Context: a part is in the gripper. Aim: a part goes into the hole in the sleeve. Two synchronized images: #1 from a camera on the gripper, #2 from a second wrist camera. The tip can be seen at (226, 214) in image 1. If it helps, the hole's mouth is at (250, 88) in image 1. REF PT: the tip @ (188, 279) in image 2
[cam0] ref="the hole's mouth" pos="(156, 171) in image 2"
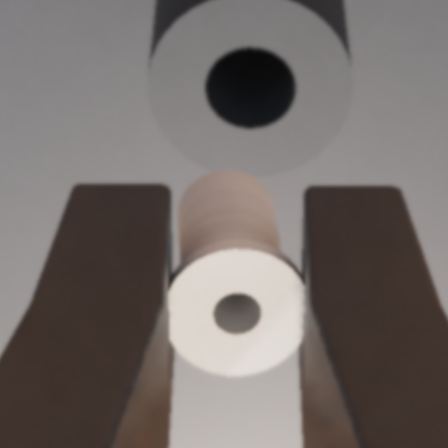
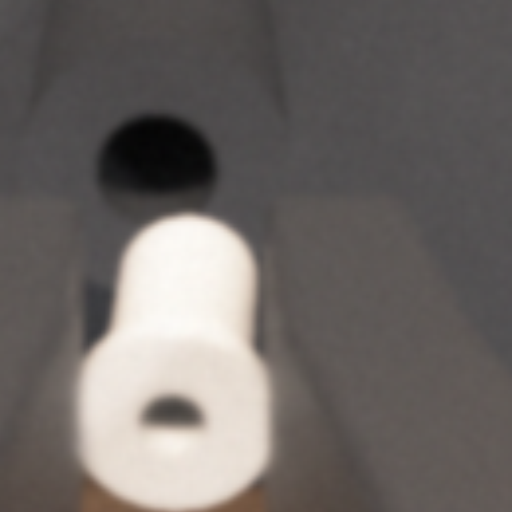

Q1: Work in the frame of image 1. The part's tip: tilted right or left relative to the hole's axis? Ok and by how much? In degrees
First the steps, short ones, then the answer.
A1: Tip at (226, 214)
10 mm back along its center line: (231, 261)
If it were straight, that would be at (225, 268)
The difference has a component of 6.2 px right
At about 10.55 px/mm, that's 6.2 / 10.55 = 0.6 mm
Its tail end leans asin(0.6 / 10) = 3° that way, so its tip points left
=> left, 3°
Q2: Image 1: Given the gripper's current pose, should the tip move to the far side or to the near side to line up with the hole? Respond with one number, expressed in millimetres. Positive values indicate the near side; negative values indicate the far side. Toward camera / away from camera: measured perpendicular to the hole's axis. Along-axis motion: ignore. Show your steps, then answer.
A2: Image 1: tip at (226, 214), hole at (250, 88)
Image 2: tip at (188, 279), hole at (156, 171)
Let g be the gap along the axis, d the offset away from image 1's camera, and s the offset to the right in image 1
s ≈ -2.5 mm
In image 1 it looks 12.4 mm out along the axis: 0.45 g + 0.89 d + 0.01 s = 12.4
In image 2 it looks 7.7 mm out along the axis: 0.36 g - 0.93 d + 0.02 s = 7.7
Solving: g = 25.0 mm, d = 1.3 mm
=> 1.3
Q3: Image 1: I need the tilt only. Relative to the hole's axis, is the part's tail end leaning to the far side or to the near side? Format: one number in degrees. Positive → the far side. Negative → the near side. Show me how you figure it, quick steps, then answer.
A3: If it were straight, the part would be seen about 31° from end-on
It's seen about 27° from end-on
Its tail end leans 31 - 27 = 4° to the near side, so its tip points to the far side
=> -4
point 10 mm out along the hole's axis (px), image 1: (250, 131)
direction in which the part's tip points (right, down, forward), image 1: [-0.09, -0.49, 0.87]
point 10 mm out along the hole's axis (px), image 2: (155, 216)
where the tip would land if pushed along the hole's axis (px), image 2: (186, 157)
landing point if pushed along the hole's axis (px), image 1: (228, 98)
